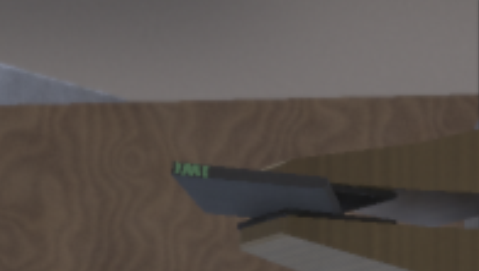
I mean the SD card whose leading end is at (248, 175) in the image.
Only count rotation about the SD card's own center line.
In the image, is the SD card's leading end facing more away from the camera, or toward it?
Toward

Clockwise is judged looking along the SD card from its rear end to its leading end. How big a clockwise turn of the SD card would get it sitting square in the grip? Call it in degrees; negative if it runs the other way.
+6
